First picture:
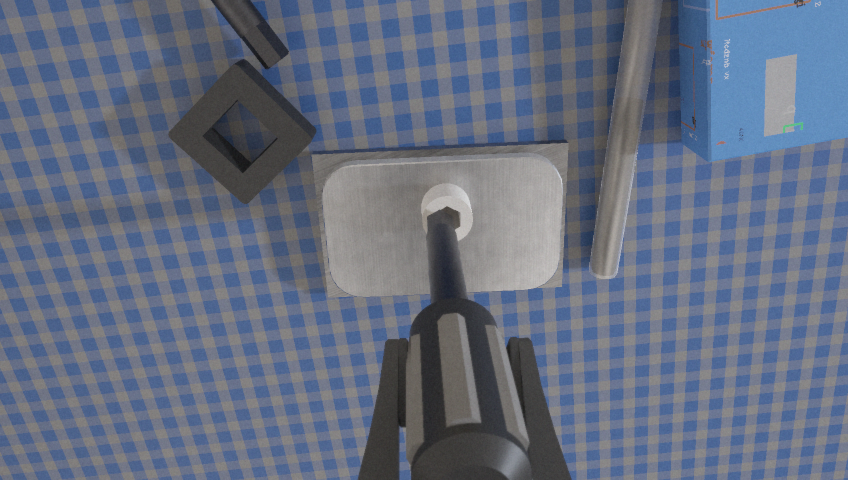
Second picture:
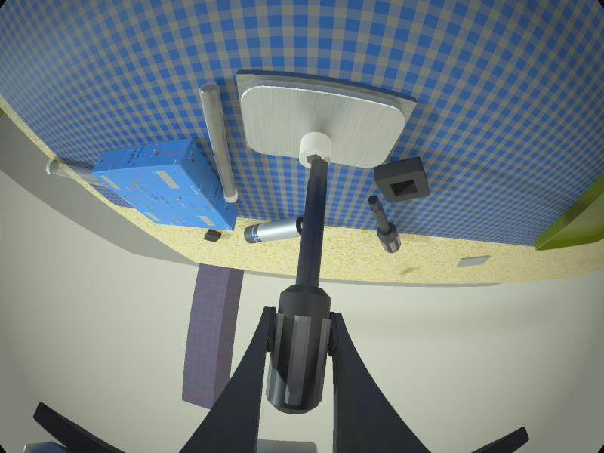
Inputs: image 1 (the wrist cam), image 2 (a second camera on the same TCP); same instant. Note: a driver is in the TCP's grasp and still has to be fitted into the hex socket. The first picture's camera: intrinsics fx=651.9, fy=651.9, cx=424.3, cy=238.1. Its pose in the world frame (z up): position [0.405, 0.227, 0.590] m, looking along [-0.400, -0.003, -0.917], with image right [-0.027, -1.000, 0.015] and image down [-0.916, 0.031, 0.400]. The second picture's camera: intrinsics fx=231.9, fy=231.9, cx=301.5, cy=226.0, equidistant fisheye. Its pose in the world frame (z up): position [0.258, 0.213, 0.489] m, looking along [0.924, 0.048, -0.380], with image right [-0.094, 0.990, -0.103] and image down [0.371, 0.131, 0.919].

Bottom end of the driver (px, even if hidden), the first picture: (439, 222)
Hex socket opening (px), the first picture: (447, 220)
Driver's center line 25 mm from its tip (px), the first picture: (444, 263)
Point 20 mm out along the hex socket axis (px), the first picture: (451, 250)
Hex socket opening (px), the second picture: (314, 159)
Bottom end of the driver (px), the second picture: (319, 163)
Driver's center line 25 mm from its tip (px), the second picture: (314, 213)
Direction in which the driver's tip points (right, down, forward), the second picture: [0.11, -0.91, 0.40]
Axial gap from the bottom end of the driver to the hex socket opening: 1 mm
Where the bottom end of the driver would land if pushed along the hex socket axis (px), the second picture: (319, 160)
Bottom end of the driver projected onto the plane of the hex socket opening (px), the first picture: (439, 220)
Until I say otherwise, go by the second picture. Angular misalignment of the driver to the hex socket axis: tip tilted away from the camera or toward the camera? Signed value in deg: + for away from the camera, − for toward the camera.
+1.1
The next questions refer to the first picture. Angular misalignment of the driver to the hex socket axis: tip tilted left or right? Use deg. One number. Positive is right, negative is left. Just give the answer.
-0.6
